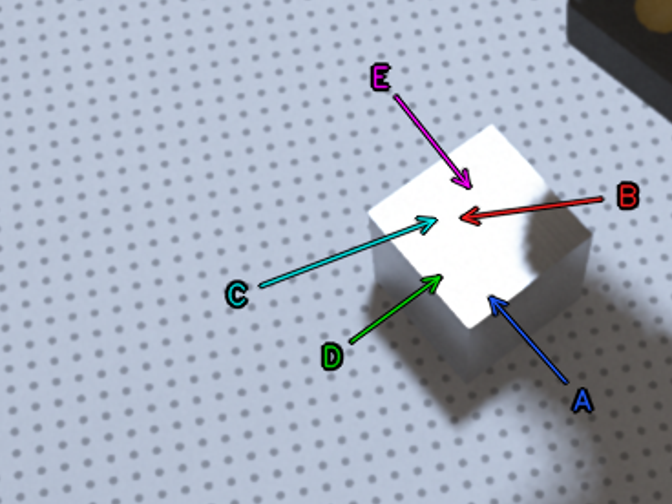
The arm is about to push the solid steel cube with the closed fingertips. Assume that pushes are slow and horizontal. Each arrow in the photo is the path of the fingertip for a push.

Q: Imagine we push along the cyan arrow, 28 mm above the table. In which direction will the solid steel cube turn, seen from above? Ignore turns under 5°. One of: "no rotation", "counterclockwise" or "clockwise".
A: clockwise
